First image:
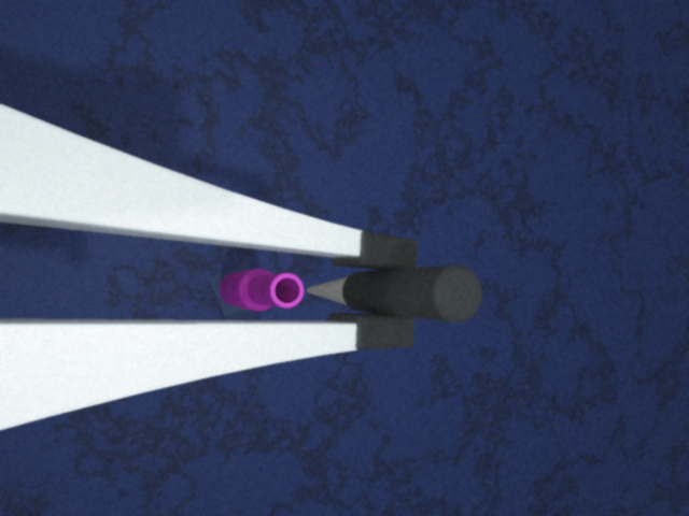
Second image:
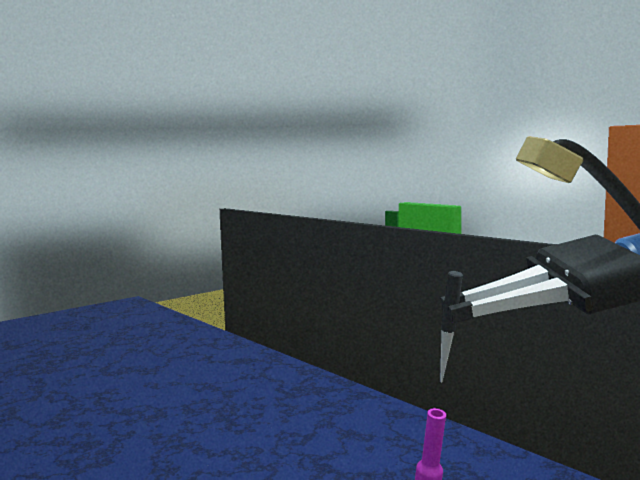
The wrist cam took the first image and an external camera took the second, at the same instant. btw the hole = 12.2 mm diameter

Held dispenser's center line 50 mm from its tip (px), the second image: (447, 331)
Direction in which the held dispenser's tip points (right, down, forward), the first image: [-0.38, 0.04, 0.92]
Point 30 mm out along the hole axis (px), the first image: (306, 290)
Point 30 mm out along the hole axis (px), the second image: (440, 384)
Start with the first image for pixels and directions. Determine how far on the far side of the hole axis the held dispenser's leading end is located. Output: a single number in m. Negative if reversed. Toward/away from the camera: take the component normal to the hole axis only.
0.0000
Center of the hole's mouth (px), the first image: (287, 290)
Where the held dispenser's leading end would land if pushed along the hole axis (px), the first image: (287, 289)
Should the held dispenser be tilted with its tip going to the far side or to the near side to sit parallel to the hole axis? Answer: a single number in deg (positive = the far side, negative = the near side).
0
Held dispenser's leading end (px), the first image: (309, 290)
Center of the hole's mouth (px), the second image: (436, 413)
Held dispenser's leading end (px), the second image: (441, 381)
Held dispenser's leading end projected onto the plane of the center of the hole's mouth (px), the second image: (437, 413)
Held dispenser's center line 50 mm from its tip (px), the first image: (358, 291)
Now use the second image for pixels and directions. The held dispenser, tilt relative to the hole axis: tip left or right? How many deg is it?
0°
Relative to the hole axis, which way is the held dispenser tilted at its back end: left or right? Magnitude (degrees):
0°
